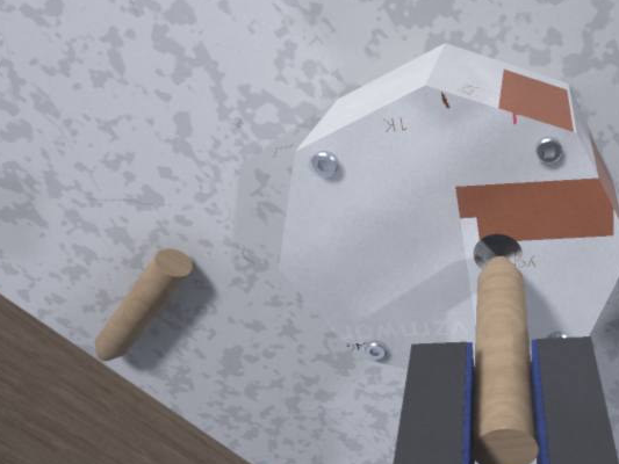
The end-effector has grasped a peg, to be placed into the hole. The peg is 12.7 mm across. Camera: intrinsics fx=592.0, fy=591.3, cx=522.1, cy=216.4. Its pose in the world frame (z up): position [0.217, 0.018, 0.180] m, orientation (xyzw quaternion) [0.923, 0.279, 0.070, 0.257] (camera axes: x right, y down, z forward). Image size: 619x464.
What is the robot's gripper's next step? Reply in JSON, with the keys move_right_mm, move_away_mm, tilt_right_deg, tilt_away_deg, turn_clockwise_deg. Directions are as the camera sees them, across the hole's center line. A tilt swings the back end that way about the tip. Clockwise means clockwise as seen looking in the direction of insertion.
{"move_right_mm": -0.9, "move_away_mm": -0.2, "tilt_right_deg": -3, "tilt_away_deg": 1, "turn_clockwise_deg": 0}

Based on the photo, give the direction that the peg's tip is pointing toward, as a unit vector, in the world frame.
[-0.05, -0.04, -1.00]

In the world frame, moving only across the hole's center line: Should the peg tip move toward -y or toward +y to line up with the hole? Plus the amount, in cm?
-y, 0.03 cm

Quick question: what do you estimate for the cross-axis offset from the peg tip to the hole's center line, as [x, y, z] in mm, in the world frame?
[-0.9, -0.3, 0.0]
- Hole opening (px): [497, 254]
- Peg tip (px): [500, 265]
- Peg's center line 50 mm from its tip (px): [504, 404]
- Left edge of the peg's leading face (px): [488, 265]
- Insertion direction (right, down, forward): [0.01, -0.51, 0.86]

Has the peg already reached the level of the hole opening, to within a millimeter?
No
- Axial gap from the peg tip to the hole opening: 0.51 cm
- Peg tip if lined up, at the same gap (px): [497, 265]
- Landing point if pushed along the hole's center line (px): [501, 255]
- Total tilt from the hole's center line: 3 deg
